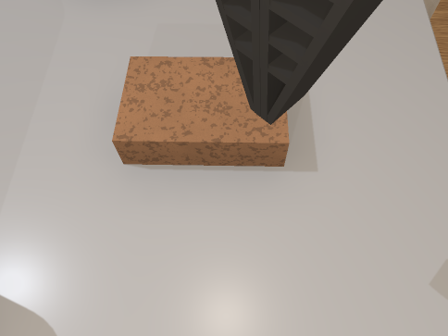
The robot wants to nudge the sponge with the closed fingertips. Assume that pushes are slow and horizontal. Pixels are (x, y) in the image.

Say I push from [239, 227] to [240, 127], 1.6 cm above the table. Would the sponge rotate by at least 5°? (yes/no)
yes

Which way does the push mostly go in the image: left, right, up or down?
up
